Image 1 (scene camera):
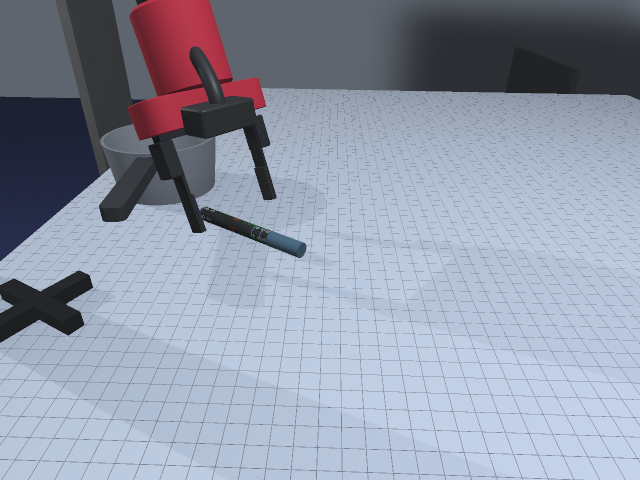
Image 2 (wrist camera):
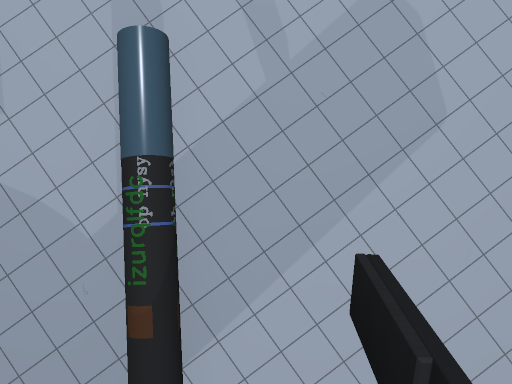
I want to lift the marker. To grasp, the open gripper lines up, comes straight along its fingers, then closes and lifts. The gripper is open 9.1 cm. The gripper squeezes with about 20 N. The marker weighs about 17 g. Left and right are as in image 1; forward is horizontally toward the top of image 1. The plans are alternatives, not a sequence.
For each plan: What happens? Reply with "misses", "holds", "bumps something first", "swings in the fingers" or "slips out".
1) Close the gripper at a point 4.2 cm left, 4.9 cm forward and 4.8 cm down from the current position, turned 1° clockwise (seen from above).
bumps something first
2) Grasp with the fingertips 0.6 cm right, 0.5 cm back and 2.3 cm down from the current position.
holds
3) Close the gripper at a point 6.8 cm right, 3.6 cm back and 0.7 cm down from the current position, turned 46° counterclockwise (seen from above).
misses
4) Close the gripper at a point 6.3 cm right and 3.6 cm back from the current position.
misses
